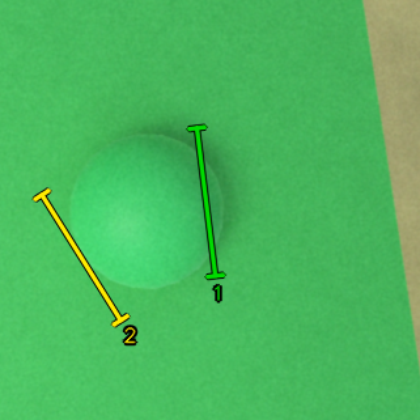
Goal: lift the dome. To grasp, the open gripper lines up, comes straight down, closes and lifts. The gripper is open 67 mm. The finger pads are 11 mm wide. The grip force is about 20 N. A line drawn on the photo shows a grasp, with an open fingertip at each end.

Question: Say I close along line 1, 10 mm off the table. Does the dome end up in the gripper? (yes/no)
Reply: no
